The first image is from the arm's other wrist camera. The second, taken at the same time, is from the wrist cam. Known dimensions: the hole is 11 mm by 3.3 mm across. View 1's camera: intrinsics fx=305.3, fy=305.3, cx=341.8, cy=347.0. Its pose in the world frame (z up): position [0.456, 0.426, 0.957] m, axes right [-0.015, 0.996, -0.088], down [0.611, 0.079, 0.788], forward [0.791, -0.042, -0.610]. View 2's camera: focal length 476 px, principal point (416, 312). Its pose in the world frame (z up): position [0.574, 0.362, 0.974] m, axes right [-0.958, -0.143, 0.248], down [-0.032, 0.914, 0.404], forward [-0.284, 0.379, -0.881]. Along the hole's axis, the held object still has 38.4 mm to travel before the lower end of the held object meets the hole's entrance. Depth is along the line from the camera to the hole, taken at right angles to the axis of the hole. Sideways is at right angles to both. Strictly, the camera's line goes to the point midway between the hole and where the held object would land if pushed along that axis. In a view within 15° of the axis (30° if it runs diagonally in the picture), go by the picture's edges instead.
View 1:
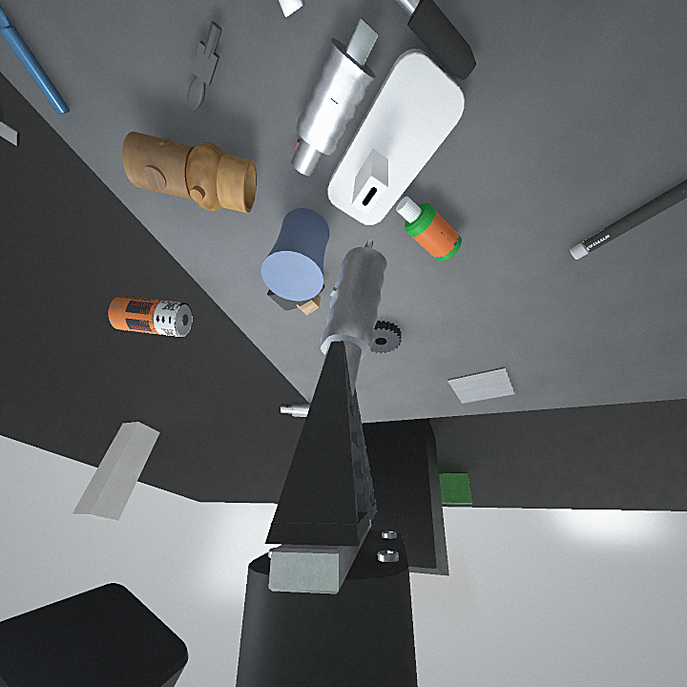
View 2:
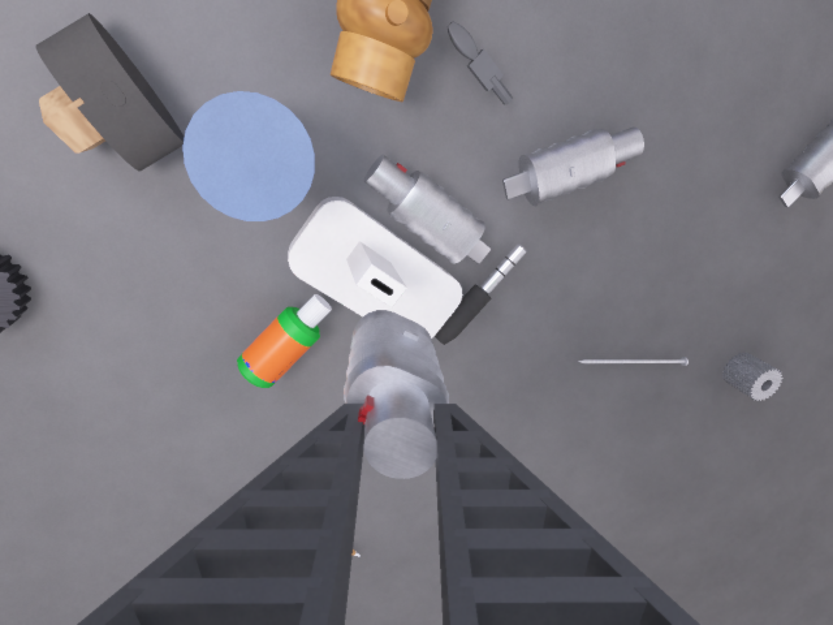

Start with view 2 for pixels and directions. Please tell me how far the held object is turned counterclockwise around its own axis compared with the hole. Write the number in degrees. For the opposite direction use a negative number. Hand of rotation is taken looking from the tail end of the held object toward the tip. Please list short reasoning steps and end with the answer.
Across its tip, its midline runs from (378, 324) to (404, 336)
Matched to the hole, that would run from (379, 321) to (403, 338)
So it's rolled about 11° counterclockwise
Final answer: 11
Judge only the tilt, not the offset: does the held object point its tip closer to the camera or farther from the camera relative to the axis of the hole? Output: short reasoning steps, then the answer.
Tip at (391, 330)
50 mm back along its center line: (397, 401)
If it were straight, that would be at (434, 422)
The difference has a component of 32.7 px closer to the camera
At about 3.43 px/mm, that's 32.7 / 3.43 = 9.5 mm
Its tail end leans asin(9.5 / 50) = 11° that way, so its tip points farther from the camera
Final answer: farther
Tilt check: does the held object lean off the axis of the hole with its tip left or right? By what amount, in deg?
right, 6 degrees
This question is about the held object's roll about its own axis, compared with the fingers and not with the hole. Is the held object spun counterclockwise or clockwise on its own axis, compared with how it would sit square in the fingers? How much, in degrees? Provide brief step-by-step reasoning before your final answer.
Across its tip, its midline runs from (378, 324) to (404, 336)
Square in the fingers, that would run from (376, 330) to (406, 329)
So it's rolled about 27° clockwise
Final answer: clockwise, 27 degrees
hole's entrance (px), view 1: (369, 196)
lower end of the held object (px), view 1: (367, 247)
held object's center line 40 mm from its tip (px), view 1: (350, 321)
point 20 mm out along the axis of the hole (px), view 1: (367, 217)
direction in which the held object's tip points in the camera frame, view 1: [0.20, -0.88, 0.44]
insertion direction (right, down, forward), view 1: [0.09, -0.79, 0.61]
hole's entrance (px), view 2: (382, 287)
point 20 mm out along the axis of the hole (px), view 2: (392, 306)
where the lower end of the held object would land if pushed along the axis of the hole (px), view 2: (372, 288)
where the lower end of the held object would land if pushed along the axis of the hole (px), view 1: (369, 204)
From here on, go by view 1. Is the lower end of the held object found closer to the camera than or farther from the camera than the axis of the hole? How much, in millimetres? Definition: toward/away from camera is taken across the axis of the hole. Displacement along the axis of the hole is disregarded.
farther, 4.0 mm
